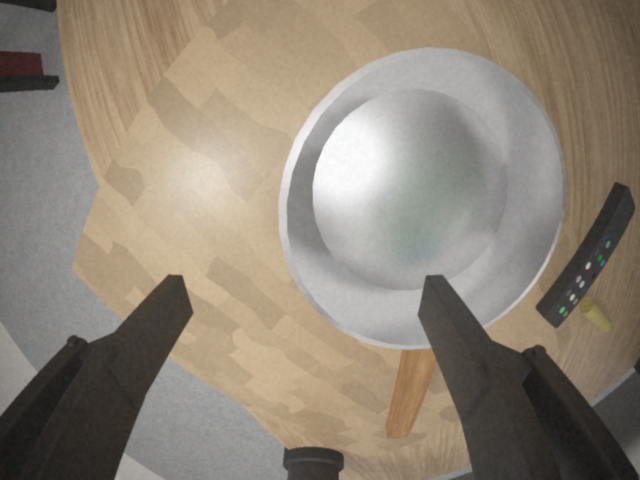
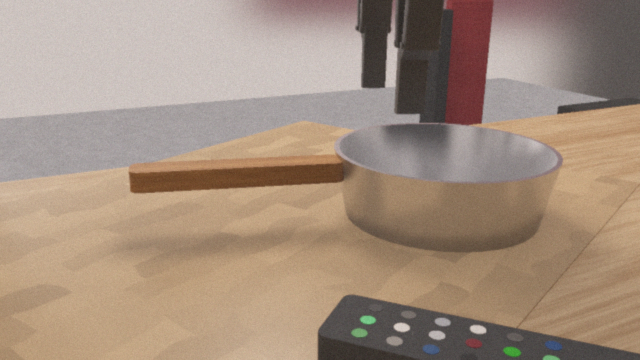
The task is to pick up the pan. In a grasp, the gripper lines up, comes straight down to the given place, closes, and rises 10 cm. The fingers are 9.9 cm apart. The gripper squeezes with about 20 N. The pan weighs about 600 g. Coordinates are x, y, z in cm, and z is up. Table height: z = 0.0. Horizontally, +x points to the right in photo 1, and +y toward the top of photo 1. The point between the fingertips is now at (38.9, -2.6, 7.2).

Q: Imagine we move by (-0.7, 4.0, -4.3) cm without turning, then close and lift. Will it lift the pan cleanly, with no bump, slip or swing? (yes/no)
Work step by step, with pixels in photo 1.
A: Open fingertips: (199, 182) and (392, 177)
Their height above the table: 2.9 cm
Way in: clear.
The fingers overlap it by 2.1 cm from their tips.
Width at the pads: 1.2 cm
Once gripped, the pads press on it about 10° from head-on.
Weight: about 600 g
Center of mass: (427, 220), 7.9 cm horizontally from the middle of where it's gripped
That's more twist than the pads can resist.
Answer: no
